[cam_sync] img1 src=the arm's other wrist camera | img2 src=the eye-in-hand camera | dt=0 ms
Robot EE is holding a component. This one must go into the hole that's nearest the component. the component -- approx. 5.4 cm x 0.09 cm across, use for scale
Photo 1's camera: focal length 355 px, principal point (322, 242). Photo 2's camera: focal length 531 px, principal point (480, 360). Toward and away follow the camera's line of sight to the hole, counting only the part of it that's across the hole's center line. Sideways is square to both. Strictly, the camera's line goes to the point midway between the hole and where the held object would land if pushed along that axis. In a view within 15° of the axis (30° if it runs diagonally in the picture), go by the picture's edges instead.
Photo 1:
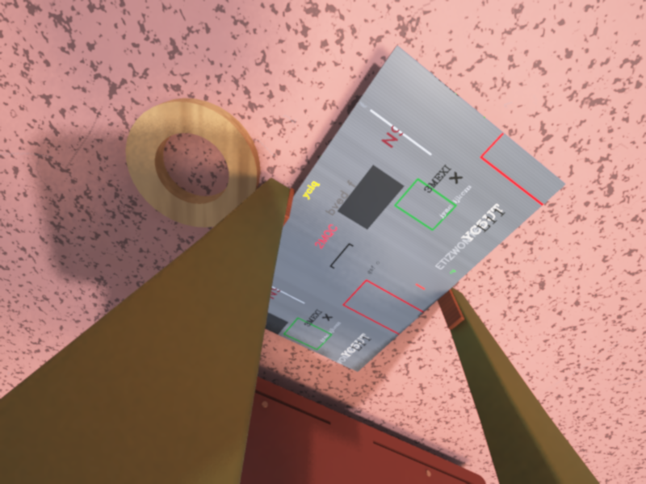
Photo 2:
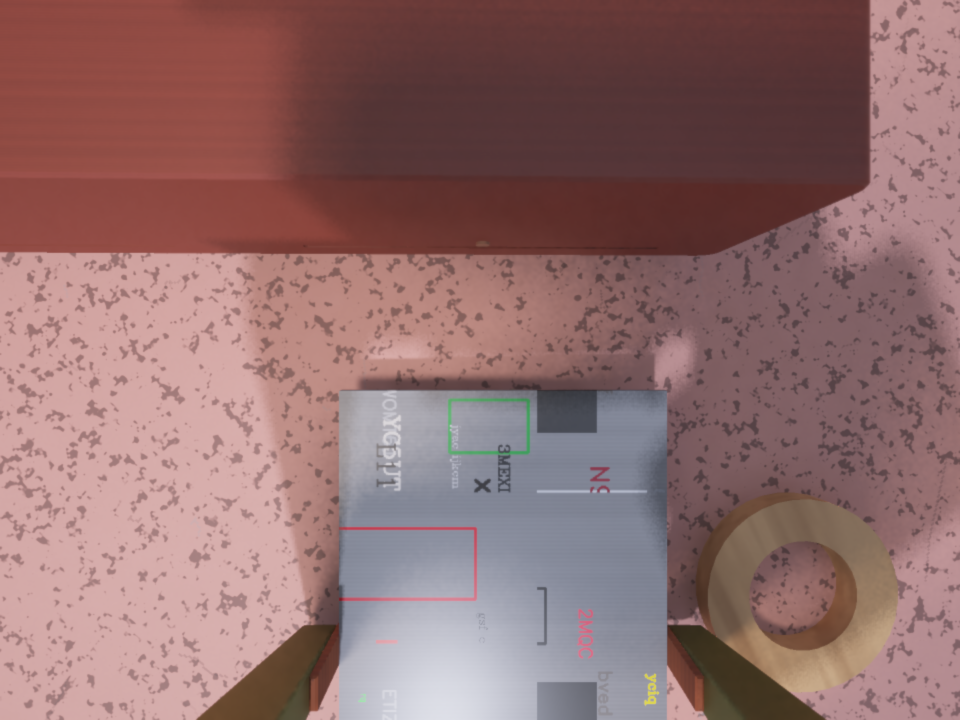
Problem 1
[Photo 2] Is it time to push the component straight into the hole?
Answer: Not yet. Shift the component 3.3 mm left and 6.4 mm towards the camera. Then guide it straight in.
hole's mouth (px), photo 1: (266, 395)
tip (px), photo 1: (292, 341)
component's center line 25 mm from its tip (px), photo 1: (335, 293)
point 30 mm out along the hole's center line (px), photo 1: (313, 346)
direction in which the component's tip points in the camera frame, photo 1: [-0.56, 0.70, 0.44]
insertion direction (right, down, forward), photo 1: [-0.56, 0.70, 0.44]
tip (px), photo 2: (502, 389)
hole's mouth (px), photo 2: (482, 247)
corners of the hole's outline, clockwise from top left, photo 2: (310, 245), (651, 247), (648, 249), (312, 247)
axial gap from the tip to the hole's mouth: 22.2 mm
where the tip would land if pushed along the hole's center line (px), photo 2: (502, 255)
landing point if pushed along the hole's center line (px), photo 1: (260, 376)
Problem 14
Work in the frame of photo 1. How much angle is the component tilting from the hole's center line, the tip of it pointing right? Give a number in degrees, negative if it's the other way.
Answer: 0
